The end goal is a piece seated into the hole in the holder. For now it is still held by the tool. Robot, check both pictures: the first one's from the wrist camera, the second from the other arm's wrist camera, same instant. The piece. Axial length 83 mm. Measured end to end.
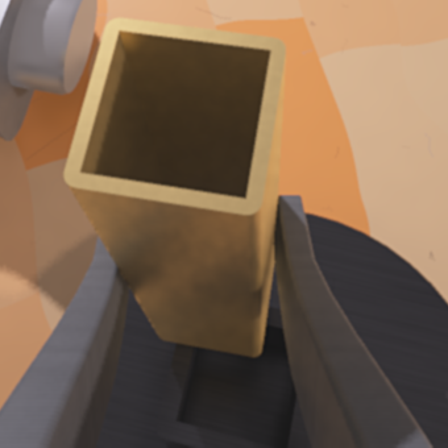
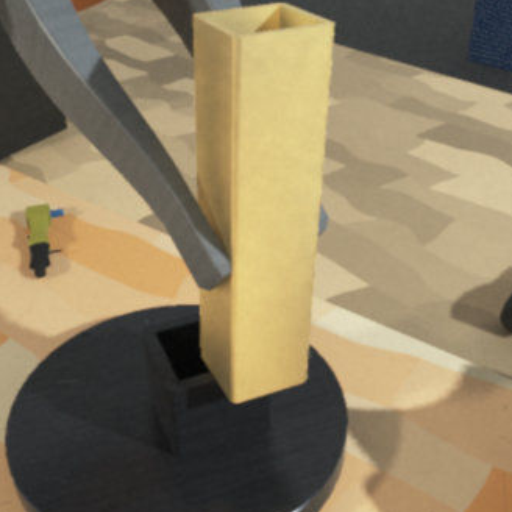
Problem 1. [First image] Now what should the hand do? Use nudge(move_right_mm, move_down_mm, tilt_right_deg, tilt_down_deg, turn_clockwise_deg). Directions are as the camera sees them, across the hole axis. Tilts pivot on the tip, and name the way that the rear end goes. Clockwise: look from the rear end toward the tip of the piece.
nudge(4.7, 14.7, 2, 0, 3)
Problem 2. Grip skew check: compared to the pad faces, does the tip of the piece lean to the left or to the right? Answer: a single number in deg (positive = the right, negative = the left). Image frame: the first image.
4
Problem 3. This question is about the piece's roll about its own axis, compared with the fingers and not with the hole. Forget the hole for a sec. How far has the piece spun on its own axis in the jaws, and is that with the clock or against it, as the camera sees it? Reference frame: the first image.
11 degrees with the clock
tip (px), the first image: (217, 295)
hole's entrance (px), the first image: (243, 376)
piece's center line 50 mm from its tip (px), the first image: (200, 212)
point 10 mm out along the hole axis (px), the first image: (244, 369)
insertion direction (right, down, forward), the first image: [0.02, 0.48, 0.88]
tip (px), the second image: (252, 366)
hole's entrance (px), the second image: (203, 345)
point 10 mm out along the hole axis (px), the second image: (201, 314)
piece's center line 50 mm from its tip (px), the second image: (257, 183)
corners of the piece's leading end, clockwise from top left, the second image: (199, 353), (269, 333), (308, 381), (232, 404)
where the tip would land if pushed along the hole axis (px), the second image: (252, 368)
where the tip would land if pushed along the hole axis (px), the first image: (217, 295)
